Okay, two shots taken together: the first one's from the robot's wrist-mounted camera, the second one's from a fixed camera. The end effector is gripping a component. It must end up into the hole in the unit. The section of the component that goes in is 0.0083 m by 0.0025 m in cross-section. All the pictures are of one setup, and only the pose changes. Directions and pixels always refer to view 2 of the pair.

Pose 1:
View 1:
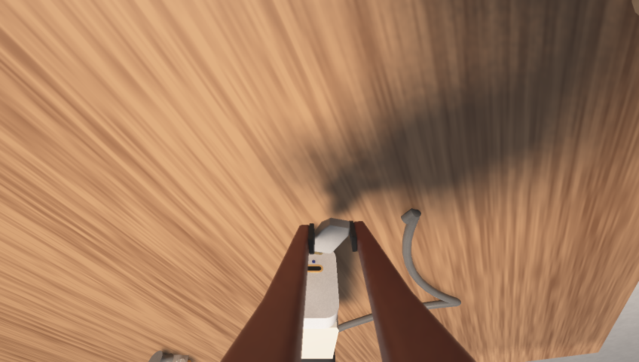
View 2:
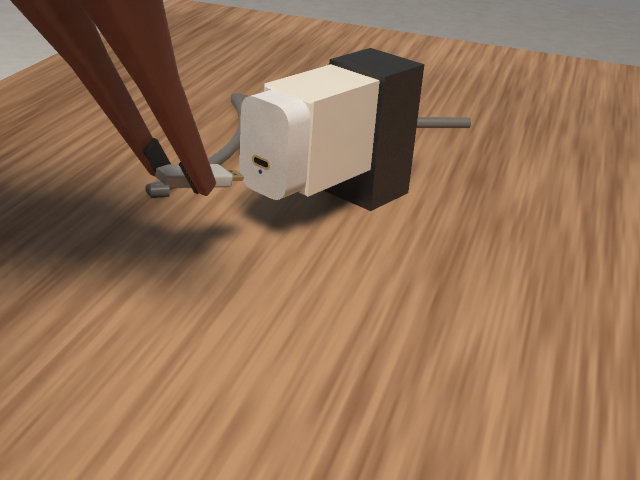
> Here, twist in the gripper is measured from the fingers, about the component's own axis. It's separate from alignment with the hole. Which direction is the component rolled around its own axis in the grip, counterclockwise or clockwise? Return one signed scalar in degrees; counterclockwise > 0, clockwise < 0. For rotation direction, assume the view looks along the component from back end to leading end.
-3
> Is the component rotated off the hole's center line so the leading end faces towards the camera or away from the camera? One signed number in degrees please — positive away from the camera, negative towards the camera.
-8
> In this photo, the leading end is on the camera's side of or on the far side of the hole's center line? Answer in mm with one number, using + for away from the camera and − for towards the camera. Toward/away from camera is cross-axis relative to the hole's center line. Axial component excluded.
2
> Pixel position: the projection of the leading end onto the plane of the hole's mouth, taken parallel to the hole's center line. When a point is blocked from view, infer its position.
(260, 167)

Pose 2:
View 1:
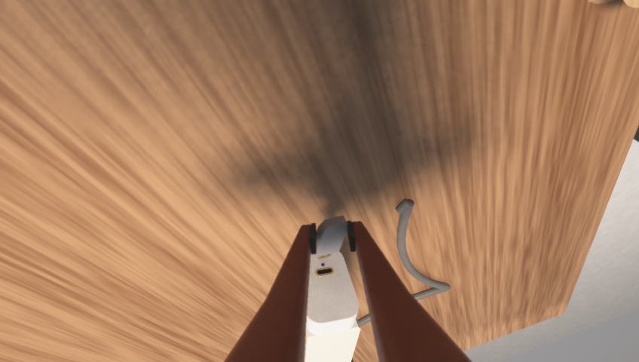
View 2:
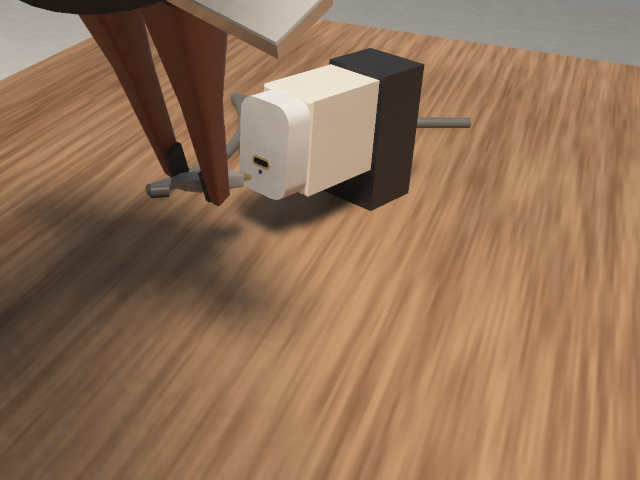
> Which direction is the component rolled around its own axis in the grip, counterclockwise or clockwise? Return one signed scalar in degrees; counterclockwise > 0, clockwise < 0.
18
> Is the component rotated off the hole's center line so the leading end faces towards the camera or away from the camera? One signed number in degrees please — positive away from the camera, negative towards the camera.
4
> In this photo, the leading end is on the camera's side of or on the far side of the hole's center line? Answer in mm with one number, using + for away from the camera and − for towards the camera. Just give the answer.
2
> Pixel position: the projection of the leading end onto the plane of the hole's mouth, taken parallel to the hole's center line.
(260, 169)
